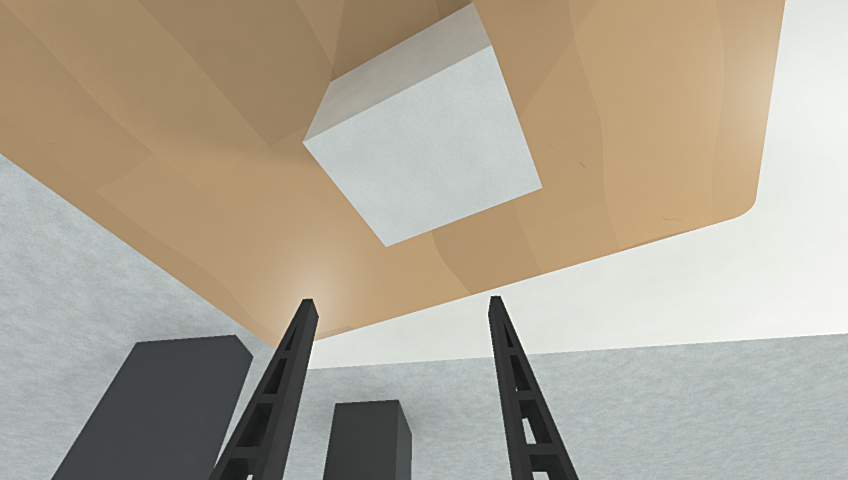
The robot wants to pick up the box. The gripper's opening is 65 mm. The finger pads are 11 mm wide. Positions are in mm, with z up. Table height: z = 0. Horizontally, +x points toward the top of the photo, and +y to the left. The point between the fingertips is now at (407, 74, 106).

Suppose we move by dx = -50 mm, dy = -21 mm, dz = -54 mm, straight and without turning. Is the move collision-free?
Yes
